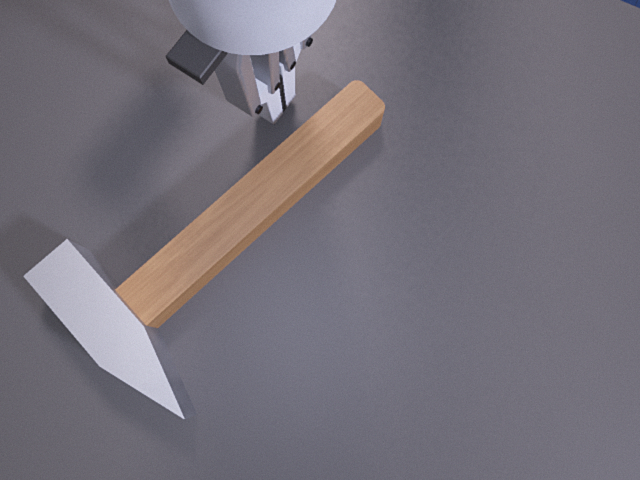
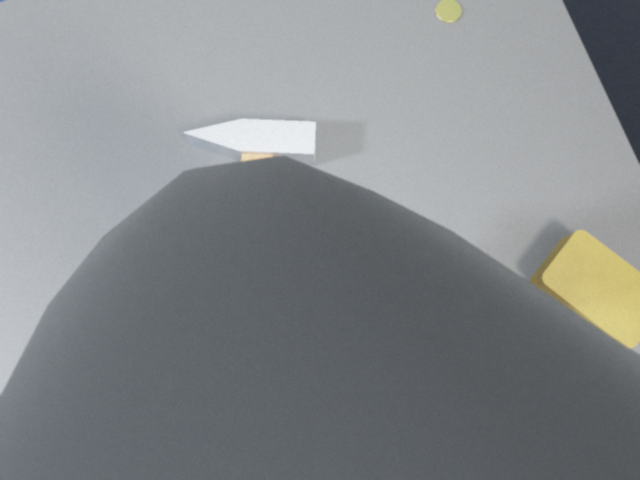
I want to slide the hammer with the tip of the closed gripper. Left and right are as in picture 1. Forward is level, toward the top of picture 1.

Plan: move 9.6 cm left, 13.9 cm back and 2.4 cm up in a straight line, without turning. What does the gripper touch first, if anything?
The hammer
